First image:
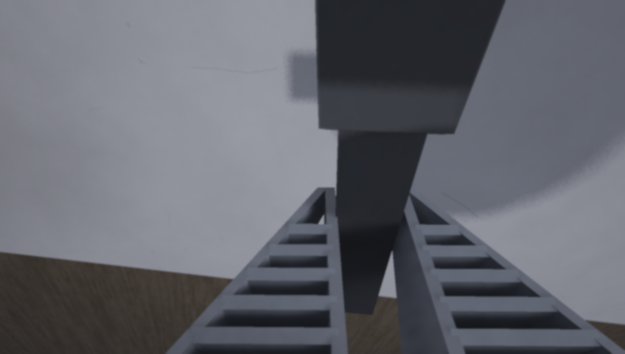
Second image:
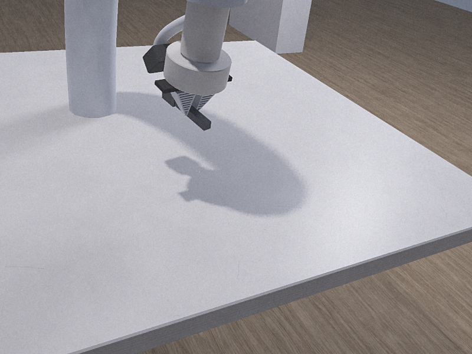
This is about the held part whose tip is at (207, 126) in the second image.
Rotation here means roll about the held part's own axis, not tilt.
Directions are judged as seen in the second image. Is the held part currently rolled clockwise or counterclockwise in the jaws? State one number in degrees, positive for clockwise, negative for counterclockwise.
-5

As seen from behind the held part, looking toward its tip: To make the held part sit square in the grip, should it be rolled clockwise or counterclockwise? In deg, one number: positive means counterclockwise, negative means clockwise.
+5

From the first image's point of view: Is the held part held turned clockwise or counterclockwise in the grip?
clockwise

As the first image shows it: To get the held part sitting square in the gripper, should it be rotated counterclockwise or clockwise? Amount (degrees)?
5 degrees counterclockwise
